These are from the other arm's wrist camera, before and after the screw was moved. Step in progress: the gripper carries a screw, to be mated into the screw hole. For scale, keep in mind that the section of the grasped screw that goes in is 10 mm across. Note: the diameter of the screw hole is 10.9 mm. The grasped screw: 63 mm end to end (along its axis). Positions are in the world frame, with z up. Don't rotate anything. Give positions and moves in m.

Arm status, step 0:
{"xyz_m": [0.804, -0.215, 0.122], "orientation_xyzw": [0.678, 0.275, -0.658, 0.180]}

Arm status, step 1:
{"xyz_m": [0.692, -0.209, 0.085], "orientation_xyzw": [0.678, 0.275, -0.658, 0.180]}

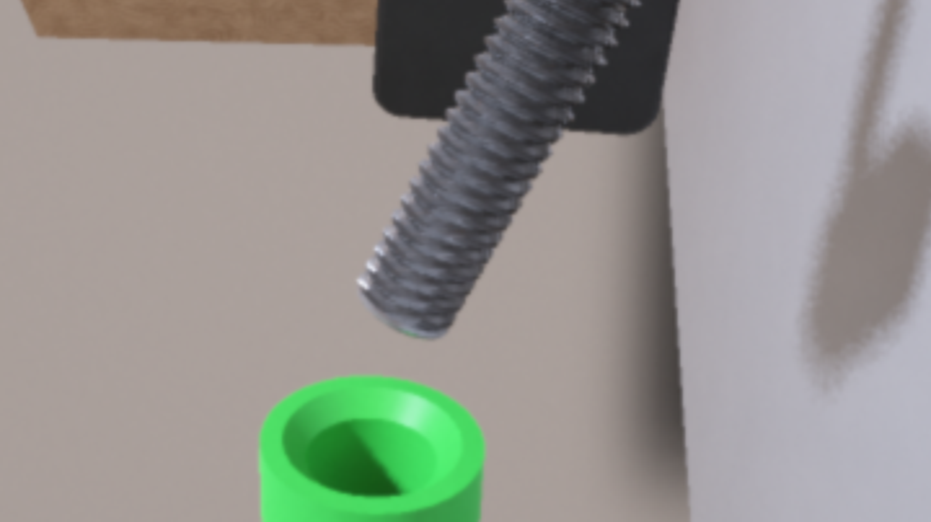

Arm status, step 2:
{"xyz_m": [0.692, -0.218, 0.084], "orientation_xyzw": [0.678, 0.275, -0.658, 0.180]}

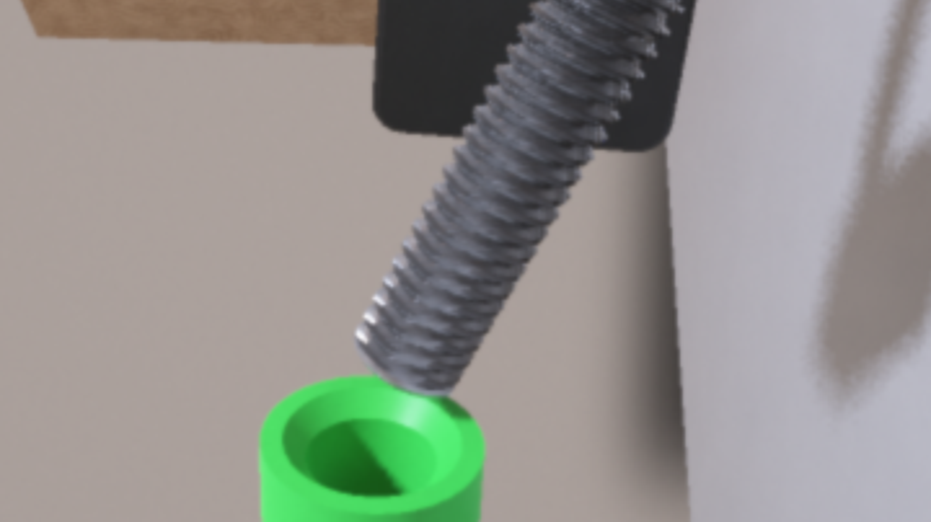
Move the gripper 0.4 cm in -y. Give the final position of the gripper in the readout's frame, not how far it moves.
[0.692, -0.222, 0.084]
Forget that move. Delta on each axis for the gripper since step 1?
[0.000, -0.009, -0.001]
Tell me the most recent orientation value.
[0.678, 0.275, -0.658, 0.180]
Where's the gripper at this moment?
[0.692, -0.218, 0.084]
